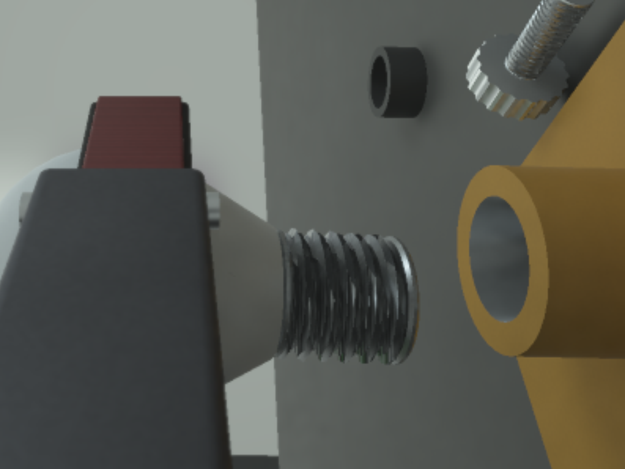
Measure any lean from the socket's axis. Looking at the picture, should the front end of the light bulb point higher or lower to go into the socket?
higher

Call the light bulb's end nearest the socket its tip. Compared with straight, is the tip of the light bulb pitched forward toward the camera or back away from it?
The tip is pitched back away from the camera.

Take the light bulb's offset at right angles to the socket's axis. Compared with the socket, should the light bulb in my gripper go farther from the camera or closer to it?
It should go farther from the camera.

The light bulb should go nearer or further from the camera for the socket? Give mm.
Further, 8.7 mm.

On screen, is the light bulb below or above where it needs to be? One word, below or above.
below

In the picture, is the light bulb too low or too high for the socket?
It's too low in the picture.
